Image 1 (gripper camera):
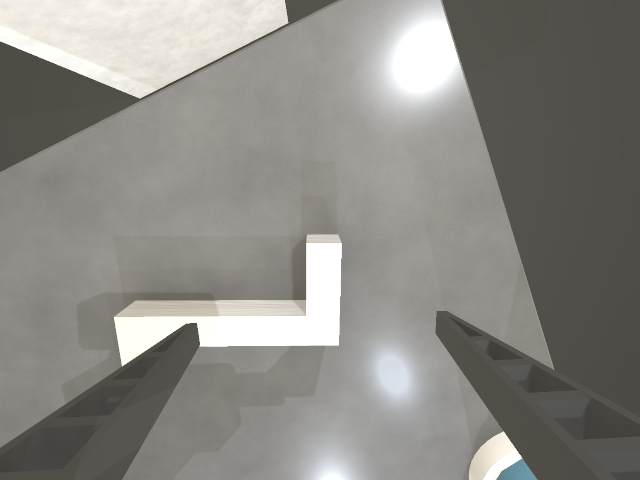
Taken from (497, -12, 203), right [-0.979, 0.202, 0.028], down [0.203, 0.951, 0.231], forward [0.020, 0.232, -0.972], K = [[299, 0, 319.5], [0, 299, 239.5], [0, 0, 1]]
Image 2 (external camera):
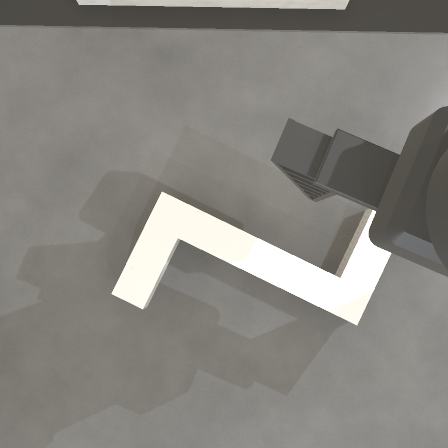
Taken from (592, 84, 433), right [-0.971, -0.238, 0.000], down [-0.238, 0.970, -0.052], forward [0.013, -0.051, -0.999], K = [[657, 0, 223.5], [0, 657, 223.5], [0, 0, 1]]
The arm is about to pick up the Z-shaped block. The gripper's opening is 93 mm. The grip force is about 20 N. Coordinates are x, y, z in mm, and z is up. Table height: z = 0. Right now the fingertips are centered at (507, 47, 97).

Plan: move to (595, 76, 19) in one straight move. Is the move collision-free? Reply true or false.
false

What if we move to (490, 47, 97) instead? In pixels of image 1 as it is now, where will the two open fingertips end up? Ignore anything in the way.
(241, 325) and (478, 313)

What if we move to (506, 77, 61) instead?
(241, 345) and (416, 336)

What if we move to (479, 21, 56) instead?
(266, 233) and (450, 225)

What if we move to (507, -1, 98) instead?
(157, 212) and (421, 201)
